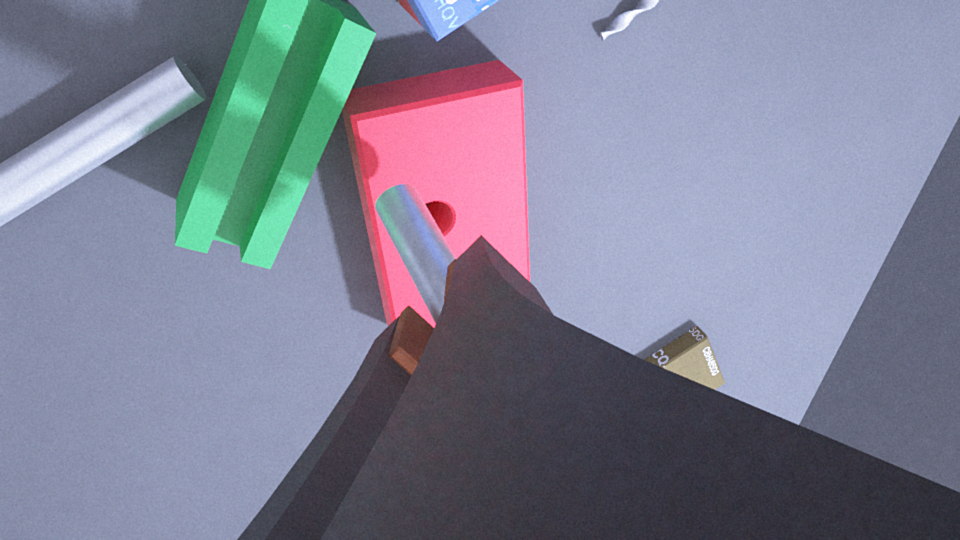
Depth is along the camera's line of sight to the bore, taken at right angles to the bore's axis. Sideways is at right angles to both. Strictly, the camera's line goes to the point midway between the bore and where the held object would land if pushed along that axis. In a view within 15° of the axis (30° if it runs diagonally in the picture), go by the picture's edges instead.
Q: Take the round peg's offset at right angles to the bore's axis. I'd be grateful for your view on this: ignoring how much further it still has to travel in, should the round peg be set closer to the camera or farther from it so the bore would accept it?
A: farther
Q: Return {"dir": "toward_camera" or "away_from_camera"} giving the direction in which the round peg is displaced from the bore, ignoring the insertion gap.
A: {"dir": "toward_camera"}
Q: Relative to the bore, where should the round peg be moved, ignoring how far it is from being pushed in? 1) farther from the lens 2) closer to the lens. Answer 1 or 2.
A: 1
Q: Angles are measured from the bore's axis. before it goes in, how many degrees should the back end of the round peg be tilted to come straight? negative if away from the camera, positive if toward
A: +21°
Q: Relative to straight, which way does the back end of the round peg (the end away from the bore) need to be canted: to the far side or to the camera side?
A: Camera side
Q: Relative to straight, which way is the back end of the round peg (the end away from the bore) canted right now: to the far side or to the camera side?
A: Far side
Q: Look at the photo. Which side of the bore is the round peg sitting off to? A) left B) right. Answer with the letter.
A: A
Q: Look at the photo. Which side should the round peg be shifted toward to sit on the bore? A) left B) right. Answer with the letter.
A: B
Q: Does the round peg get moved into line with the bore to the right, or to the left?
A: right
